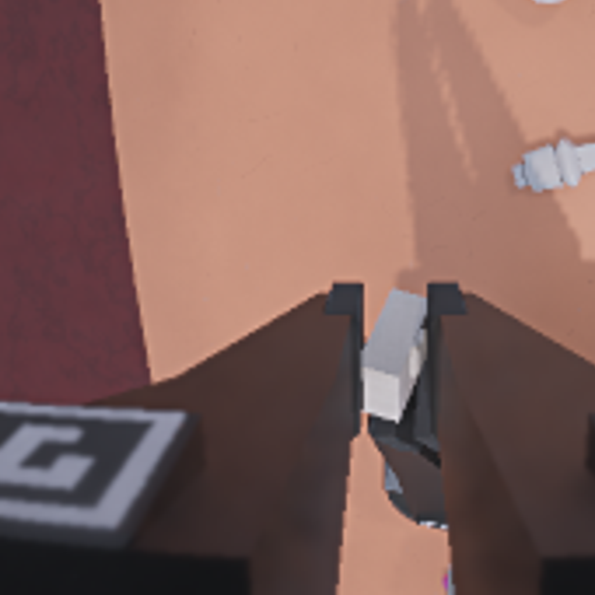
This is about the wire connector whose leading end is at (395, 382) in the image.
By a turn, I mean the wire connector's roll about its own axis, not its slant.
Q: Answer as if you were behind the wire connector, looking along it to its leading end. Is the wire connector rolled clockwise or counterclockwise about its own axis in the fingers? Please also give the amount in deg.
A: clockwise, 20°

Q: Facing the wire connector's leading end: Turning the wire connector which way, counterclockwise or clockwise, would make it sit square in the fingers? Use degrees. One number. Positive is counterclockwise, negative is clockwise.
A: -20
